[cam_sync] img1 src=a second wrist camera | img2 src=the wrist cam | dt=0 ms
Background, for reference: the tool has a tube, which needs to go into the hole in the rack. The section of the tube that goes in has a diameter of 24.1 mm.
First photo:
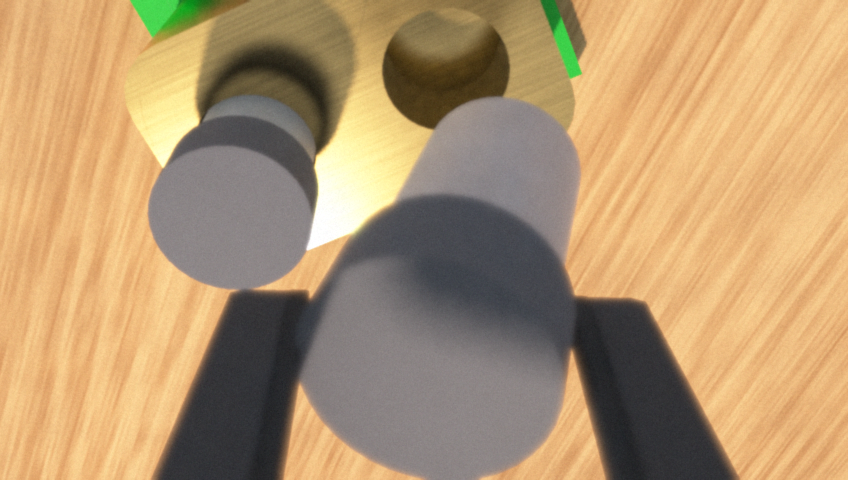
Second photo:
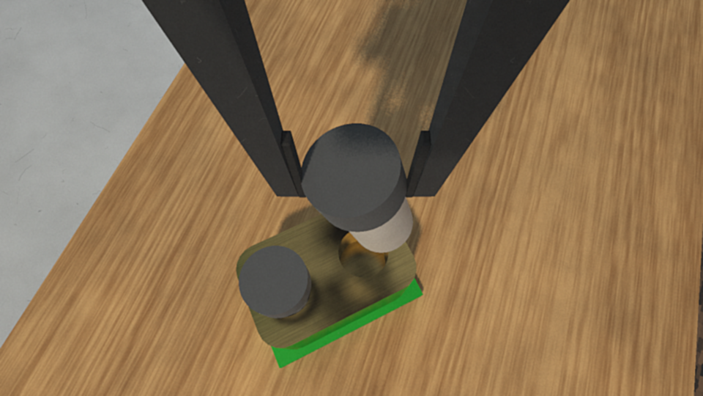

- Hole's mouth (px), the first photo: [446, 71]
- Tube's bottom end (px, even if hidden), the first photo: [502, 169]
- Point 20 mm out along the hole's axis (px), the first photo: [450, 108]
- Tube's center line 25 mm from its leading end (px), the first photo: [473, 248]
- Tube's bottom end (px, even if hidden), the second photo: [382, 223]
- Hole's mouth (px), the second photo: [363, 252]
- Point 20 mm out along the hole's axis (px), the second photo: [364, 241]
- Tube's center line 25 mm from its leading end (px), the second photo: [369, 202]
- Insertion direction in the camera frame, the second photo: [0.00, 0.37, 0.93]
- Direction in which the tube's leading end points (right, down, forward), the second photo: [0.24, 0.35, 0.91]
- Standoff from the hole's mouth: 46 mm
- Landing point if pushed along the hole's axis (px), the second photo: [377, 251]
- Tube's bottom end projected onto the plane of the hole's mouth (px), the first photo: [481, 70]
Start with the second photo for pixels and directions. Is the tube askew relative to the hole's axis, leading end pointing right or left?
Right
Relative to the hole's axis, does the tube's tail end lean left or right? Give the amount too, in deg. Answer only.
14° left
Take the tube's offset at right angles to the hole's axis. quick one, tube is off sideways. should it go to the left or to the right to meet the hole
to the left
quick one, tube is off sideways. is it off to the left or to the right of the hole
to the right
